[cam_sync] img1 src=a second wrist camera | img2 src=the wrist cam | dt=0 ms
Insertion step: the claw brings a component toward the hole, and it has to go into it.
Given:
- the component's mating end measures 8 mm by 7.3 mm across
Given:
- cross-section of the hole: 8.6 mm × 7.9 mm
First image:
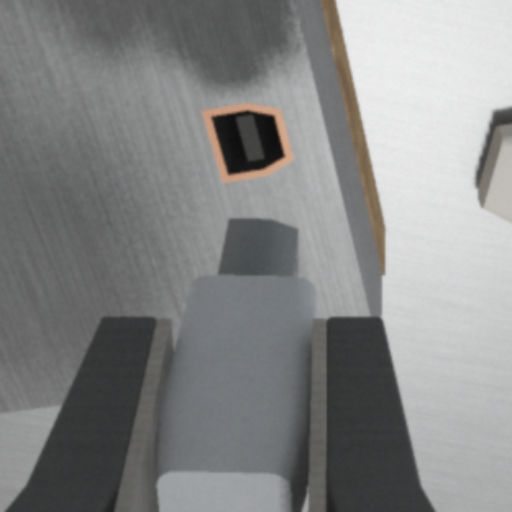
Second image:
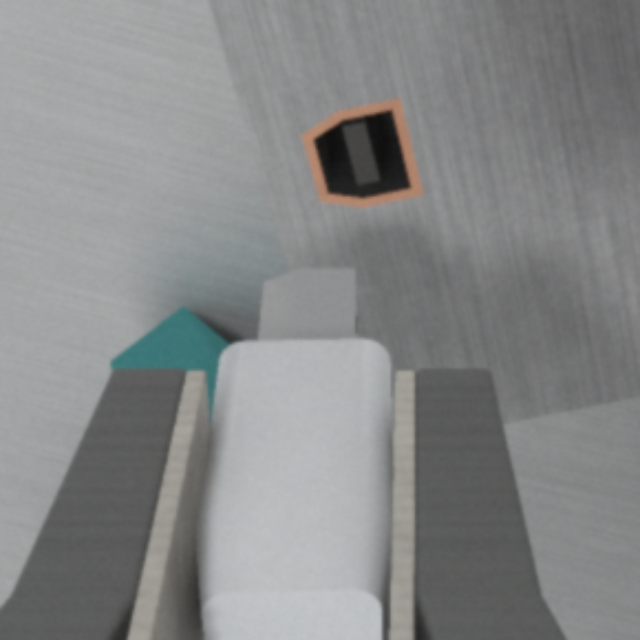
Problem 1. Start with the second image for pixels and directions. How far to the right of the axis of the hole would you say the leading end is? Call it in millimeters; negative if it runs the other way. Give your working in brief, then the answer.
Leading end at [311, 309], hole at [361, 157]
Gap along the axis ≈ 25.6 mm
Pushed straight in, it lands at [314, 163]
Its miss has a component of 47.1 px to the left
Scale that way ≈ 10.55 px/mm
Offset = 47.1 / 10.55 = 4.5 mm
So: -4.5
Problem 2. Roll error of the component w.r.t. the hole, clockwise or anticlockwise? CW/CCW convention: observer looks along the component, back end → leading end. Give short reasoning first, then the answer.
Across its leading end, its midline runs from [265, 310] to [356, 308]
Matched to the hole, that would run from [267, 318] to [355, 300]
So it's rolled about 12° clockwise
So: Clockwise
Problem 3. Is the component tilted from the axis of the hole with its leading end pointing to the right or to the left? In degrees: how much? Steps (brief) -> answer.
Leading end at [311, 309]
30 mm back along its center line: [298, 561]
If it were straight, that would be at [305, 566]
The difference has a component of 7.0 px to the left
At about 15.78 px/mm, that's 7.0 / 15.78 = 0.4 mm
Its back end leans asin(0.4 / 30) = 1° that way, so its leading end points to the right
So: Right, 1°
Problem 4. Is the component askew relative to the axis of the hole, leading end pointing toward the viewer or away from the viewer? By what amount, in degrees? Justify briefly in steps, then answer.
Leading end at [311, 309]
30 mm back along its center line: [298, 561]
If it were straight, that would be at [305, 566]
The difference has a component of 4.5 px toward the viewer
At about 12.02 px/mm, that's 4.5 / 12.02 = 0.4 mm
Its back end leans asin(0.4 / 30) = 1° that way, so its leading end points away from the viewer
So: Away, 1°
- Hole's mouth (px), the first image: [249, 141]
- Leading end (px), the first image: [265, 249]
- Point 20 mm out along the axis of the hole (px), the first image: [230, 224]
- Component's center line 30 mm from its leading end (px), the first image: [235, 446]
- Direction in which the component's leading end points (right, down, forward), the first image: [0.03, -0.51, 0.86]
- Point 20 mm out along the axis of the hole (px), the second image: [365, 267]
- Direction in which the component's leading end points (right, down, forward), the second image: [-0.03, -0.47, 0.88]
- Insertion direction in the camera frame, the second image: [-0.05, -0.48, 0.88]
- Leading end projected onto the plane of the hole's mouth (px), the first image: [284, 138]
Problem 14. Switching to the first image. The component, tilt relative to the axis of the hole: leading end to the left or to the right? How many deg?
Left, 1°
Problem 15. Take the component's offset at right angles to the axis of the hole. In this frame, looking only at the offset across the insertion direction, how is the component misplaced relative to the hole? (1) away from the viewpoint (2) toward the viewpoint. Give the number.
2
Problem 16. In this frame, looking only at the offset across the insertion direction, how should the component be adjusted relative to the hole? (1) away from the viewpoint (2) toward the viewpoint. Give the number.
1
